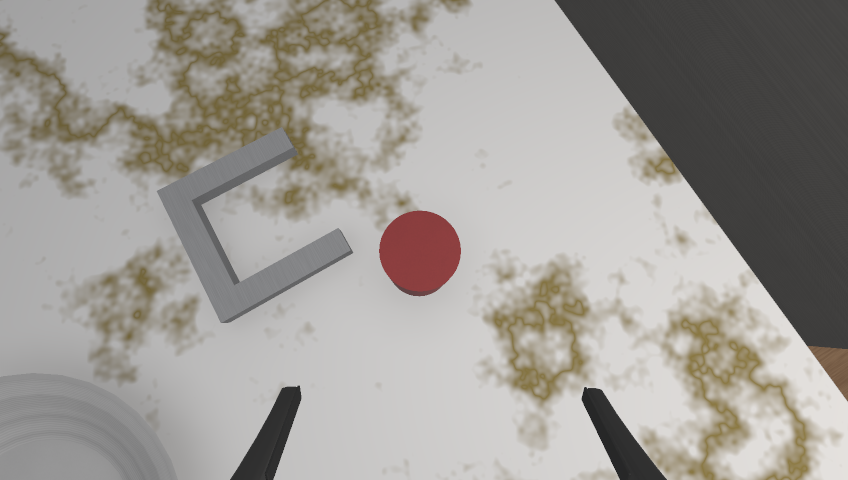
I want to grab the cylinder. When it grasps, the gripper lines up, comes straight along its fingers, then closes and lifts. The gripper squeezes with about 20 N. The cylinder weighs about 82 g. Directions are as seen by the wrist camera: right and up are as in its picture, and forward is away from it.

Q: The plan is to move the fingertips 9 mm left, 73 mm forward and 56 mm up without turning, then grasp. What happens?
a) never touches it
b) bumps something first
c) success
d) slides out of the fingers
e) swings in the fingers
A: c
